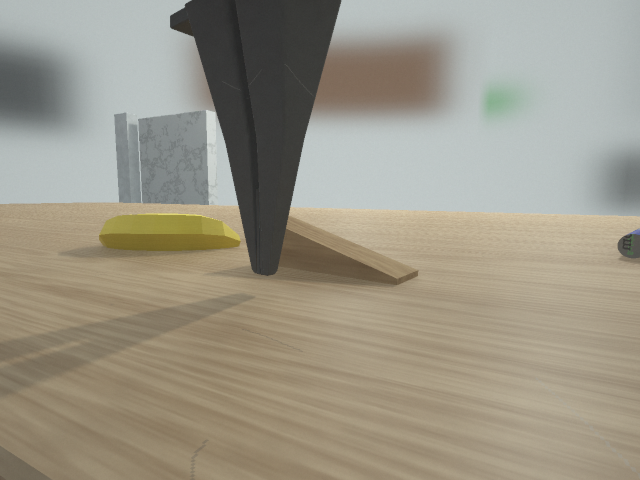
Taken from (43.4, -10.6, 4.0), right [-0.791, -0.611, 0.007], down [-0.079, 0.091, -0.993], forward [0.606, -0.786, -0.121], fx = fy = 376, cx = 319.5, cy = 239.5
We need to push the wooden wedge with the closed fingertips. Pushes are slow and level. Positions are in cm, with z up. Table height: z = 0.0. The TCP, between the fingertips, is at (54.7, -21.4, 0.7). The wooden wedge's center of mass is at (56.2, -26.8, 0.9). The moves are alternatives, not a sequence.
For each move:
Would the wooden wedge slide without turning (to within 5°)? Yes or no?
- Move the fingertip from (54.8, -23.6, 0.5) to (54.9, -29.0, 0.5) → No
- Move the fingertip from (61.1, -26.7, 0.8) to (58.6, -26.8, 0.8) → Yes
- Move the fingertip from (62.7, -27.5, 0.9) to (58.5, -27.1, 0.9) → Yes
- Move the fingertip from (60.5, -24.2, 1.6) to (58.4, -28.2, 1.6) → No
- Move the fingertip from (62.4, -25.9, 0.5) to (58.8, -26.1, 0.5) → Yes
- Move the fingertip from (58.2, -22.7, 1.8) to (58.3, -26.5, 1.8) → No
